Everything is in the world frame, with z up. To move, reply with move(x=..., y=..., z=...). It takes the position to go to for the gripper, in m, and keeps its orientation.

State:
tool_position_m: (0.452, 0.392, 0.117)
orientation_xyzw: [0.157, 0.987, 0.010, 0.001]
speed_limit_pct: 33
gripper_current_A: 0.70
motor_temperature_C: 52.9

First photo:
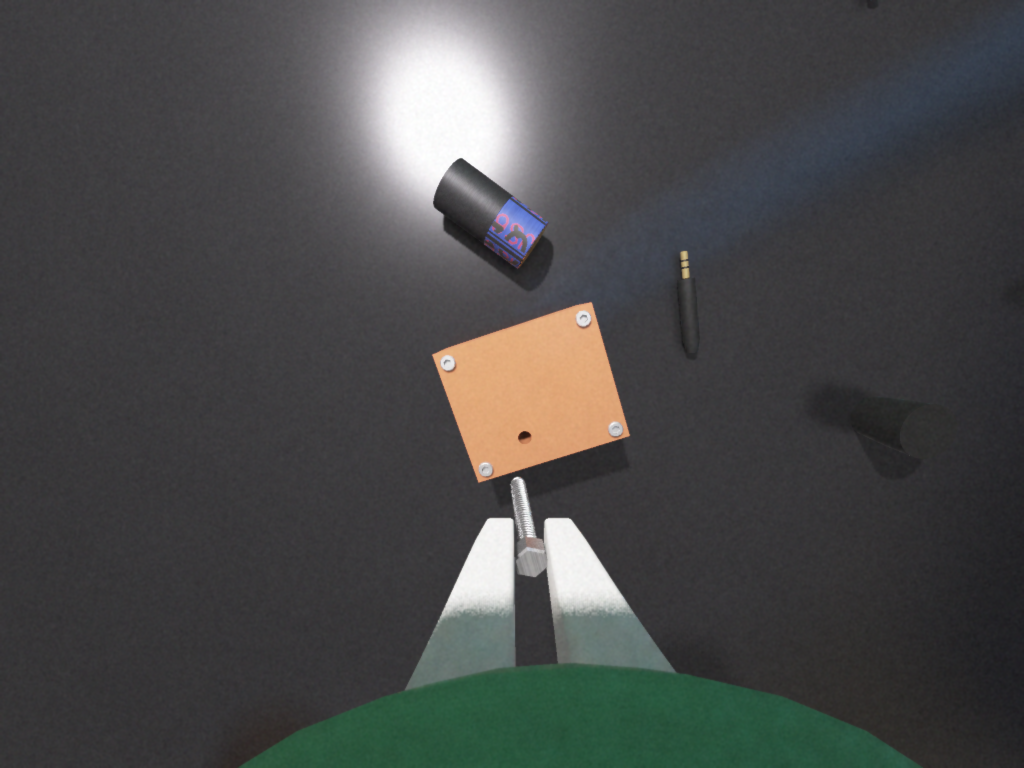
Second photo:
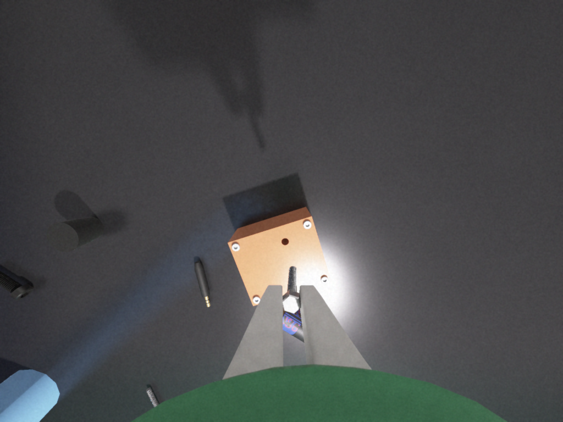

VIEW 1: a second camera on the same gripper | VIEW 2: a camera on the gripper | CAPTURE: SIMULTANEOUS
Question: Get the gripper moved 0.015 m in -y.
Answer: move(x=0.452, y=0.377, z=0.117)
